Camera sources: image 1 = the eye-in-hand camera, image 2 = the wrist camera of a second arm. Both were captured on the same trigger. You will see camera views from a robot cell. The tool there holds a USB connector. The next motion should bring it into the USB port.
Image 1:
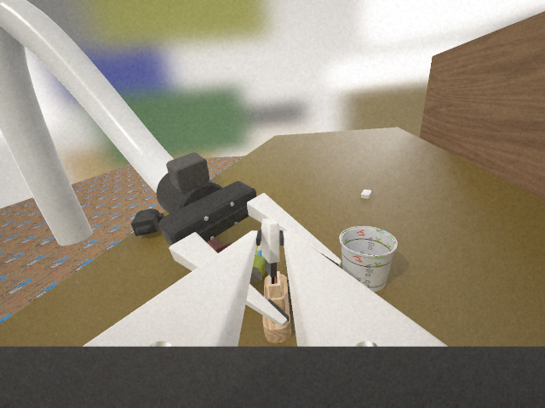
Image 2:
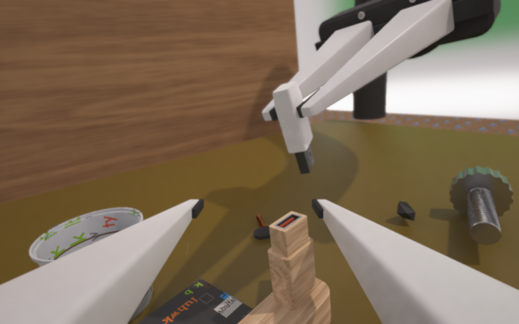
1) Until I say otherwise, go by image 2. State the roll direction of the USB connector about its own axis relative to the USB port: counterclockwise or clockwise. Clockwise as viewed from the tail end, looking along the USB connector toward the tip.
counterclockwise
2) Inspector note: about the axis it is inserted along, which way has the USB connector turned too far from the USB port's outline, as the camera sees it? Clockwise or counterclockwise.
counterclockwise
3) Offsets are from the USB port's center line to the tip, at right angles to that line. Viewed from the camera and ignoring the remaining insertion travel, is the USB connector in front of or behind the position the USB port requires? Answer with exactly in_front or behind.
behind
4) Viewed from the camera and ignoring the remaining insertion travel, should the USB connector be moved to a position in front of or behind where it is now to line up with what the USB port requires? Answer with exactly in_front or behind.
in_front
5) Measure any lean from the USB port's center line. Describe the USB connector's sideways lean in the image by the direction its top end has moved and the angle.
Left, 11°
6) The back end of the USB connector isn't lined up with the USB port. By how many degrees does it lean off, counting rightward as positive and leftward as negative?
-11°
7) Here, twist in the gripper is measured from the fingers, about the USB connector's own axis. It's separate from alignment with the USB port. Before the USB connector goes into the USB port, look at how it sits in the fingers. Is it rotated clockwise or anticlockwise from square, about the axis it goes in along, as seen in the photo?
It's rotated anticlockwise from square.
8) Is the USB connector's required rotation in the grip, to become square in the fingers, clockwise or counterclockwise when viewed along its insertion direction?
Clockwise
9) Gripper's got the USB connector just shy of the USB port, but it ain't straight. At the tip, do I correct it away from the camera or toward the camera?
Toward
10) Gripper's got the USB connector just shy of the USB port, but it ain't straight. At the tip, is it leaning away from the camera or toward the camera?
Away
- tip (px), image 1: (270, 273)
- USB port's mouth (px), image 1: (274, 278)
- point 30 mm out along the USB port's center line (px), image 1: (270, 248)
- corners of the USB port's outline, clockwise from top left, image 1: (271, 273), (276, 273), (277, 283), (271, 283)
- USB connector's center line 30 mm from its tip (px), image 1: (270, 234)
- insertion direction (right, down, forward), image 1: [0.10, 0.91, 0.40]
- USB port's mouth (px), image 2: (288, 221)
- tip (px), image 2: (307, 167)
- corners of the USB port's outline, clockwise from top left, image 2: (275, 225), (292, 214), (300, 216), (284, 228)
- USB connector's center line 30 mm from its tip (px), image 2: (290, 108)
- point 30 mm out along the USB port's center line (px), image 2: (282, 159)
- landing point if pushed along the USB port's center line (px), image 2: (310, 206)
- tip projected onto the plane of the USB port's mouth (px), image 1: (273, 294)
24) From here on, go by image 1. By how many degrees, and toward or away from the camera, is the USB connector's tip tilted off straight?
11 degrees, toward the camera.
